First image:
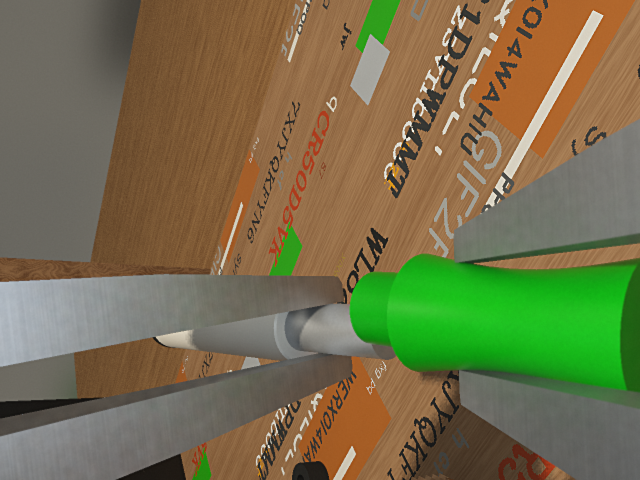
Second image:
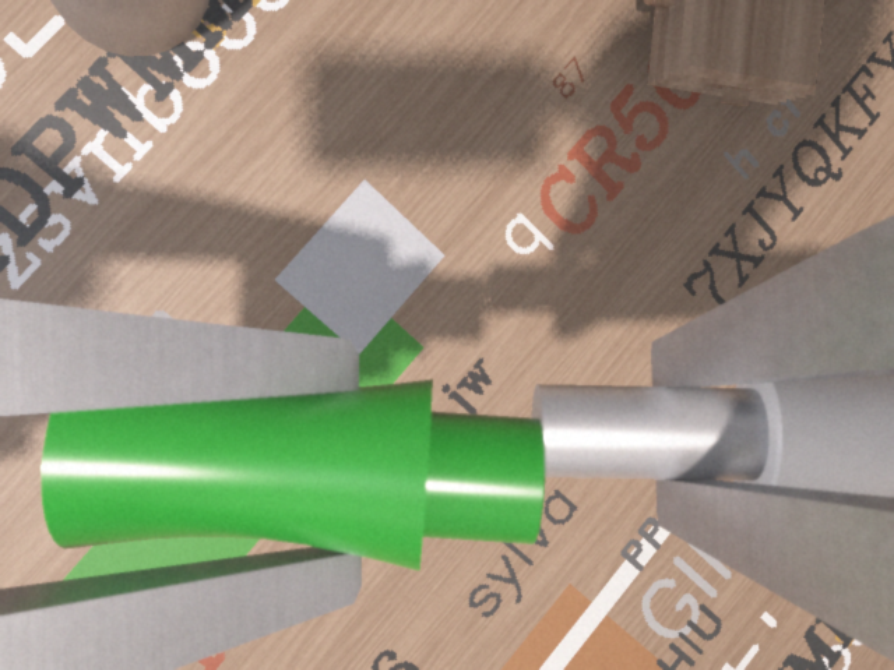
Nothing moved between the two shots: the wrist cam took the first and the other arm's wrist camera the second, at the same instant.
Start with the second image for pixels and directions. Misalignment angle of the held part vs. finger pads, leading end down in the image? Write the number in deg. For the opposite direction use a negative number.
5

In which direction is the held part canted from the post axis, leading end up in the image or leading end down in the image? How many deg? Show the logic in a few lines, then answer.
Leading end at [536, 480]
50 mm back along its center line: [224, 460]
If it were straight, that would be at [224, 475]
The difference has a component of 15.2 px up in the image
At about 6.34 px/mm, that's 15.2 / 6.34 = 2.4 mm
Its back end leans asin(2.4 / 50) = 3° that way, so its leading end points down in the image
So: 3° down

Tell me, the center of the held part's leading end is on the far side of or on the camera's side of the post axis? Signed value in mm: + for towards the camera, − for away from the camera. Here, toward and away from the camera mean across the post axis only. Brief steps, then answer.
The second image: leading end at [536, 480], post at [536, 430]
The first image: leading end at [373, 307], post at [388, 332]
Let g be the gap along the axis, d the offset away from the second image's camera, and s the offset downward in the second image
s ≈ 8.2 mm
In the second image it looks -0.1 mm out along the axis: 0.99 g + 0.12 d = -0.1
In the first image it looks -4.3 mm out along the axis: 0.76 g + 0.62 d - 0.17 s = -4.3
Solving: g = 0.5 mm, d = -5.4 mm
So: 5.4

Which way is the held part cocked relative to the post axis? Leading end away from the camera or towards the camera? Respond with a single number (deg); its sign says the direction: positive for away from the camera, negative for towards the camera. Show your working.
If it were straight, the held part would be seen about 83° from end-on
It's seen about 82° from end-on
Its back end leans 83 - 82 = 1° towards the camera, so its leading end points away from the camera
So: 1

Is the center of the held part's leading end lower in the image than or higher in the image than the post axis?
Lower

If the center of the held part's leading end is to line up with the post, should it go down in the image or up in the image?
Up
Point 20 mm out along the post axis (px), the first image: [446, 335]
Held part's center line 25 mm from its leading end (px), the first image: [448, 314]
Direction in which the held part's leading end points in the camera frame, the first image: [-0.69, 0.01, 0.73]
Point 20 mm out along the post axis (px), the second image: [417, 428]
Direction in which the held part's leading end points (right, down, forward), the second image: [1.00, 0.07, 0.02]
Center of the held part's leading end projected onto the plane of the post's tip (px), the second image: [540, 480]
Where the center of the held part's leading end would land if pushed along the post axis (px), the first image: [372, 307]

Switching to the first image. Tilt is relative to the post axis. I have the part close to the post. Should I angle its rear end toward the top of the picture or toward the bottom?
Top

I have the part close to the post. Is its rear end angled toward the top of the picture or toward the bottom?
Bottom
